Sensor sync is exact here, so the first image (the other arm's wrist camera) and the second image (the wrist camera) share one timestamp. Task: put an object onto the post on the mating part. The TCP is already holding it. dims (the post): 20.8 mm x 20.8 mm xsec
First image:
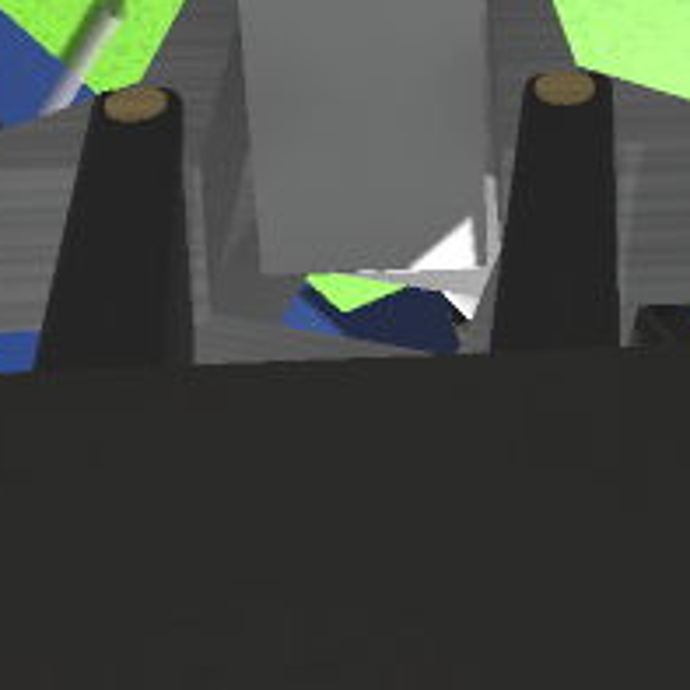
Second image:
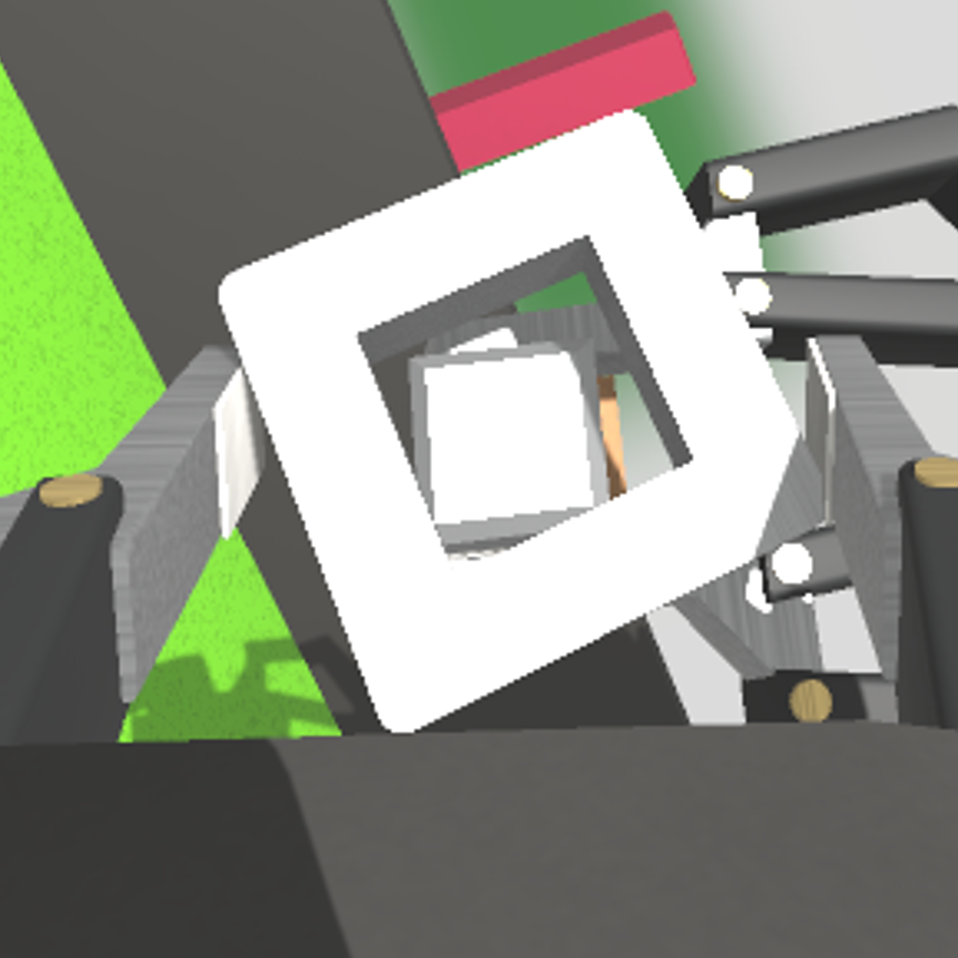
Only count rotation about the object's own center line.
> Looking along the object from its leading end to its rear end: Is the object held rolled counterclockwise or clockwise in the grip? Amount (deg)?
Clockwise, 24°
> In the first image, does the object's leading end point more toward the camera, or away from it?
Toward
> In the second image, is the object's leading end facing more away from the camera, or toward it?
Away
